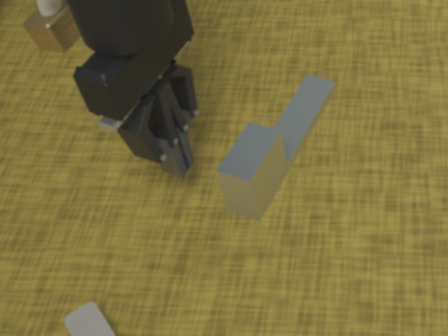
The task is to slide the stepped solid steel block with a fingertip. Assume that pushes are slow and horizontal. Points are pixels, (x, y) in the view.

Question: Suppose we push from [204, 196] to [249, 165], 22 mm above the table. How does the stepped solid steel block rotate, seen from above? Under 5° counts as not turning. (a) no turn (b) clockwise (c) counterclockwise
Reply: c
